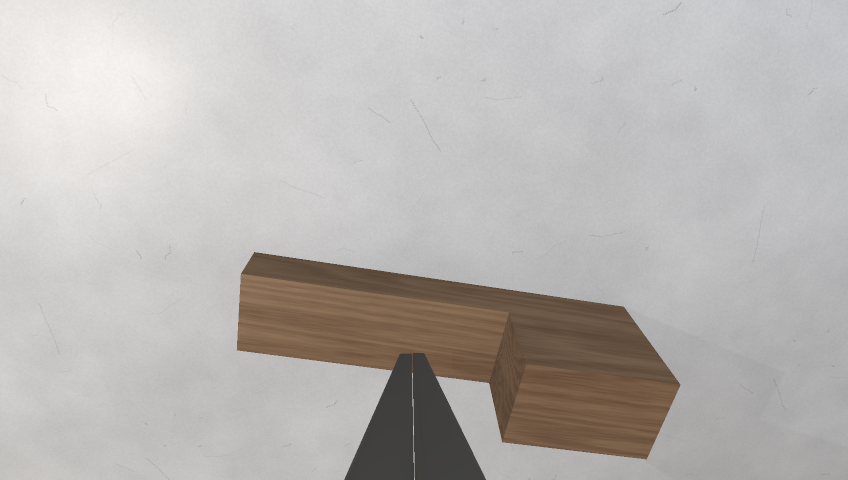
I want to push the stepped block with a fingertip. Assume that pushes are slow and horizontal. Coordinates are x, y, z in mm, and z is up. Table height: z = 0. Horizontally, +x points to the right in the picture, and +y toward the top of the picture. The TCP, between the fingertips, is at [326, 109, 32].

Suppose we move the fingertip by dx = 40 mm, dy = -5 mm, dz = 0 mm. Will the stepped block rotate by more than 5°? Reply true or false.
false

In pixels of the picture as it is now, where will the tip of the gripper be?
[526, 369]

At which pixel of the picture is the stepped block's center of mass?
[487, 347]

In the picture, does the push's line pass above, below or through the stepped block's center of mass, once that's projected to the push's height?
Through it
